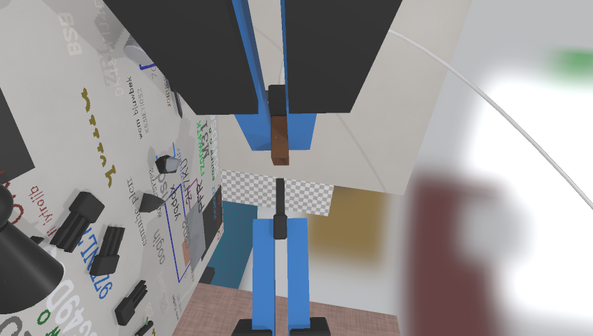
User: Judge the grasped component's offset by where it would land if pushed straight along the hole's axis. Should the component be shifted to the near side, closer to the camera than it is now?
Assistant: Yes
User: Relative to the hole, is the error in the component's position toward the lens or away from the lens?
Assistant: Away from the lens
